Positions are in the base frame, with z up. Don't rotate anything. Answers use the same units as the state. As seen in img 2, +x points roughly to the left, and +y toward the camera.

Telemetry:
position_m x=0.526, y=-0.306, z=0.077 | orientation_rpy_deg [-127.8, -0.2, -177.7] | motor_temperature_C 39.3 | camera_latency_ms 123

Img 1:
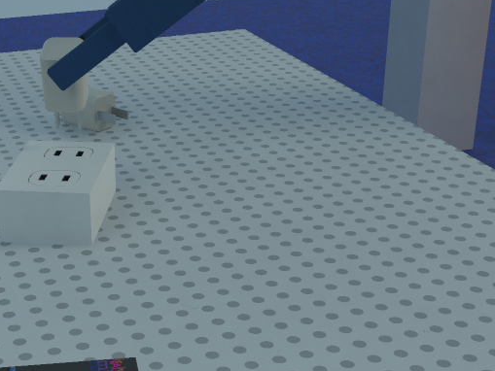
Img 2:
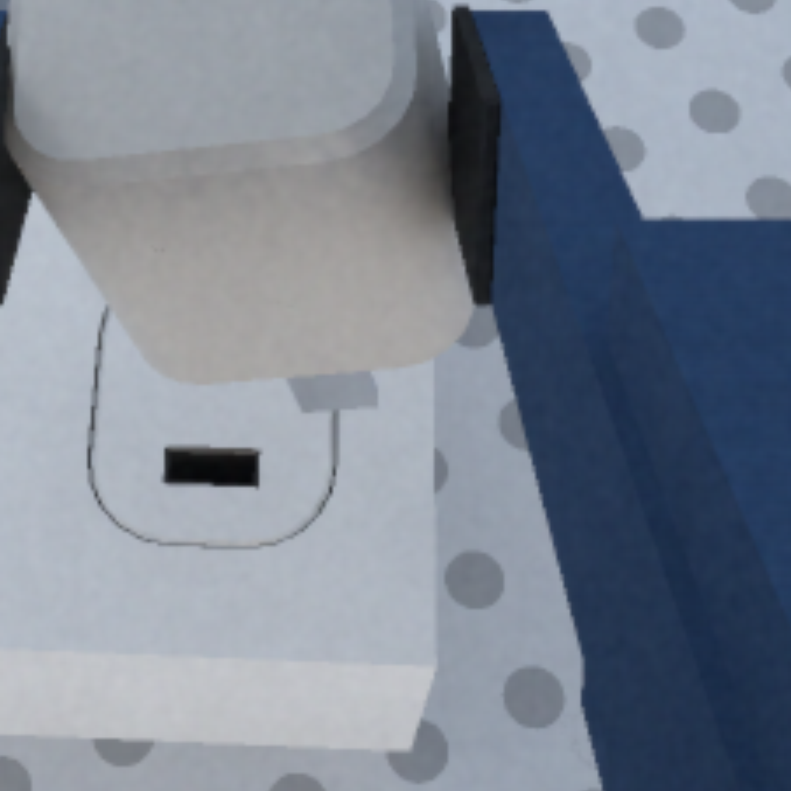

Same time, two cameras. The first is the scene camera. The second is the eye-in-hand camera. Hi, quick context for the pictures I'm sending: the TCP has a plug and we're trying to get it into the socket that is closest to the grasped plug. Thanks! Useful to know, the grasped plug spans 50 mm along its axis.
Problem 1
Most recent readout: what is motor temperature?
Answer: 39.3 C
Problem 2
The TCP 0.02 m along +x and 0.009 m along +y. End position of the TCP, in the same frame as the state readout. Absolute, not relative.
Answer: x=0.546, y=-0.297, z=0.077
